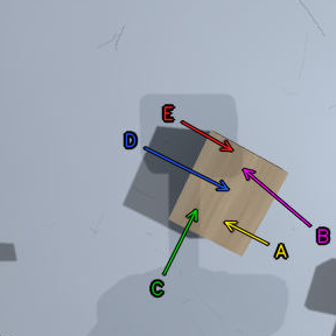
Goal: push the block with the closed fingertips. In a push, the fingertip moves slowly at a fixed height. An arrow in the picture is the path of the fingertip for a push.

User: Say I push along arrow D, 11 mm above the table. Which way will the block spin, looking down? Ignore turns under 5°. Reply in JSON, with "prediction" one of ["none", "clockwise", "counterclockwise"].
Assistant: {"prediction": "none"}
